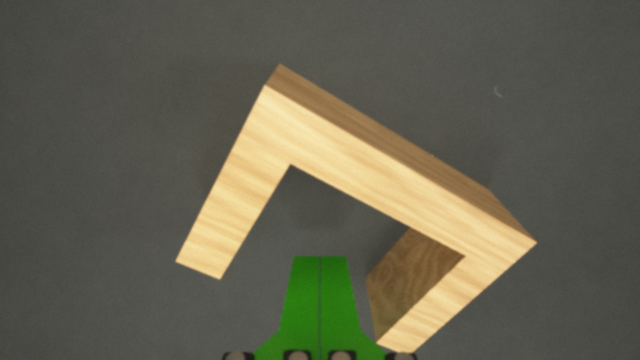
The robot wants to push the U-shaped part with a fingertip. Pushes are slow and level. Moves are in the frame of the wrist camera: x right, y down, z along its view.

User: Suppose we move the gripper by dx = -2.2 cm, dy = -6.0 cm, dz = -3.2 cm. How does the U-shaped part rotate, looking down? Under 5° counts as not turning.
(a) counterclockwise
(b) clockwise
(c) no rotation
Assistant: b

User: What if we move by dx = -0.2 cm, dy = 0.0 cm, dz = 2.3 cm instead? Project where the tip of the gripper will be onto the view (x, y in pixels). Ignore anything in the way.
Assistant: (315, 256)

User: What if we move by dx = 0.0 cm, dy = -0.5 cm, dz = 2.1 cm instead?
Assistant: (319, 247)

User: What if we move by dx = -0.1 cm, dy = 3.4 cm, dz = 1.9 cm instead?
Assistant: (318, 340)

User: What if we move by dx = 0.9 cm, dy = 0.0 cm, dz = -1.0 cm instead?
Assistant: (345, 280)
